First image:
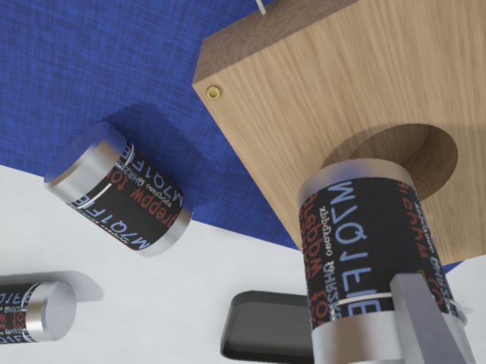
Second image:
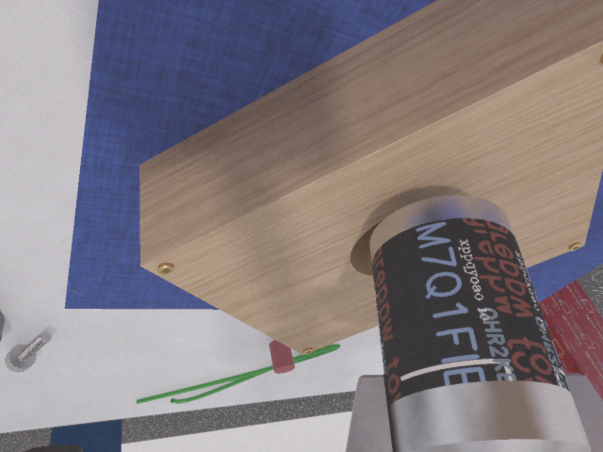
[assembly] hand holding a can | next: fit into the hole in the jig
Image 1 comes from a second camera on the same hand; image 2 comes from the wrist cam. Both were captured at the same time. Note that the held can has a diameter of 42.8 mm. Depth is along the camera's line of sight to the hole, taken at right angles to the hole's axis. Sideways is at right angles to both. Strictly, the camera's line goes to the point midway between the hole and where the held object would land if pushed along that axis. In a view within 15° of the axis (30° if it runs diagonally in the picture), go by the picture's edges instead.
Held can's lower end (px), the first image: x=351, y=189
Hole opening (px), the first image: x=398, y=171
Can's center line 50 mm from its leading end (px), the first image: x=381, y=323
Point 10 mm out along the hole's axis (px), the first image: x=406, y=187
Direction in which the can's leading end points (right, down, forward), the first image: [0.00, -0.81, 0.59]
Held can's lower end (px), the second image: x=436, y=234
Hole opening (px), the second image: x=408, y=243
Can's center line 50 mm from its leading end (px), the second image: x=473, y=396
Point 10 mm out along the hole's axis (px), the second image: x=418, y=266
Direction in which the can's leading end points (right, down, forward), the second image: [0.00, -0.81, 0.59]
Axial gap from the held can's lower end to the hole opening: 11 mm
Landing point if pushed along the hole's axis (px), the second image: x=422, y=207
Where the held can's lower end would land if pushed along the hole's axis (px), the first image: x=345, y=171

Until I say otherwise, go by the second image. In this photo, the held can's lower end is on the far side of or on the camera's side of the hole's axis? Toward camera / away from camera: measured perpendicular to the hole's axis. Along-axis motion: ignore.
Camera's side

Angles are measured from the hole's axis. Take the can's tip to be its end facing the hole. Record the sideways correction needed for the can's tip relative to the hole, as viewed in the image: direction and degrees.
Left, 11°

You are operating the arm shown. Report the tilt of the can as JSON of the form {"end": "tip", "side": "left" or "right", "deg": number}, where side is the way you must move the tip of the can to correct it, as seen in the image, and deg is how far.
{"end": "tip", "side": "left", "deg": 11}

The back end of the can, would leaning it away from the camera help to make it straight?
Yes

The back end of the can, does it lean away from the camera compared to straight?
No

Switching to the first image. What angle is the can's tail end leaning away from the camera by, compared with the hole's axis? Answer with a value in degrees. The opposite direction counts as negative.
11

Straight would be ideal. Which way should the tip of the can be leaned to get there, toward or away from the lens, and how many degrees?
Away from the lens, 11°

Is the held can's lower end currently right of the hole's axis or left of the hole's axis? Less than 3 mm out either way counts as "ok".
Left

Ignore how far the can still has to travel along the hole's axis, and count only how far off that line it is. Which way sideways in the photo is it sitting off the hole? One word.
left
